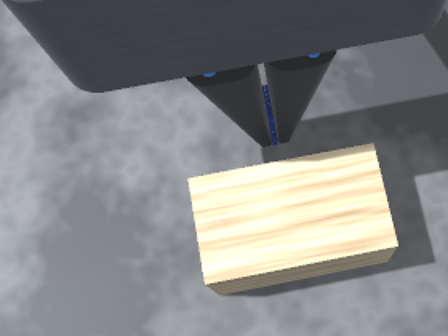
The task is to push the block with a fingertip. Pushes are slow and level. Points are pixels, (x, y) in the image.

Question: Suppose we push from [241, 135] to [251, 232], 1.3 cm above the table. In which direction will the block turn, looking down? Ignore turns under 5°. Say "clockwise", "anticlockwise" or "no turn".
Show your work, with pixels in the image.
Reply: In the image, it goes mostly down.
The center of mass is at [293, 222].
The push's line passes left of the center of mass.
Pushing down, left of the center of mass, turns it counterclockwise.
Answer: anticlockwise
